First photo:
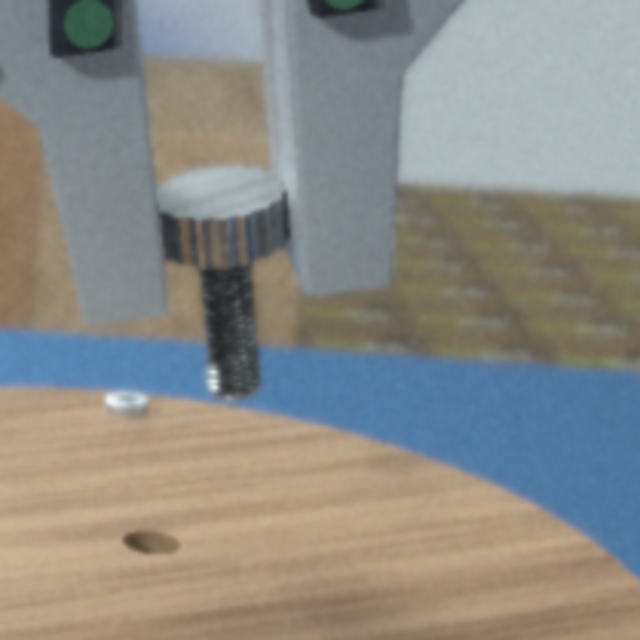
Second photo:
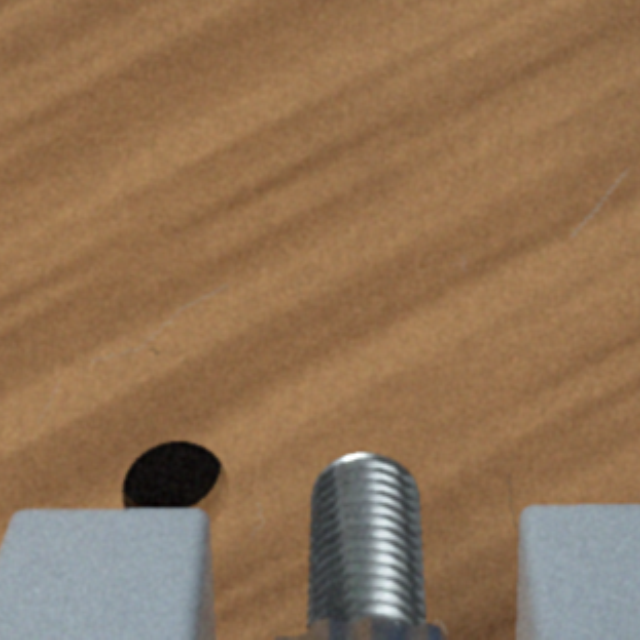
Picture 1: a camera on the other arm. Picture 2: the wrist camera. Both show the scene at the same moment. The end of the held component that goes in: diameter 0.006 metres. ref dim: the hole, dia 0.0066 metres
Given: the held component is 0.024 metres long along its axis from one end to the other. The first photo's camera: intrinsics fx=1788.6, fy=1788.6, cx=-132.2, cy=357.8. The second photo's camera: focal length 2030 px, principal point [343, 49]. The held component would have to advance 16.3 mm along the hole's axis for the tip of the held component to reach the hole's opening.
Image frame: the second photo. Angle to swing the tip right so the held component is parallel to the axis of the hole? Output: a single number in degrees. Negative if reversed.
-13
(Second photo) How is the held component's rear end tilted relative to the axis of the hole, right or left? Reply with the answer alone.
left
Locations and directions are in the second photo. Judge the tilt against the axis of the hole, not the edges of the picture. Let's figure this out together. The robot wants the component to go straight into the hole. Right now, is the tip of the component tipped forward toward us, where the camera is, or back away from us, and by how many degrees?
Forward toward us, 7 degrees.
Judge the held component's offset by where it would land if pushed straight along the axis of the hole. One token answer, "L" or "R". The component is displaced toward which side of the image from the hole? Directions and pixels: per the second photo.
R
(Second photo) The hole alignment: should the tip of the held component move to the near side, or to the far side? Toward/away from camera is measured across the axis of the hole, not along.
far side
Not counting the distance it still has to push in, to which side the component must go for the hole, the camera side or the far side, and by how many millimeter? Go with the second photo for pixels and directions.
To the far side, 4.3 mm.
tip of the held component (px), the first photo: [235, 389]
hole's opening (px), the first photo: [151, 542]
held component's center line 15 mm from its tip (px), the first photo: [225, 268]
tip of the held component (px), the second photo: [365, 495]
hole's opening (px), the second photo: [175, 490]
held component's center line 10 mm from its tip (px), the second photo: [366, 618]
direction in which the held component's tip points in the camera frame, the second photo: [0.00, -0.41, 0.91]
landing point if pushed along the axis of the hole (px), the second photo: [313, 374]
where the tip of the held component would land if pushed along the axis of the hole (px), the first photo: [222, 523]
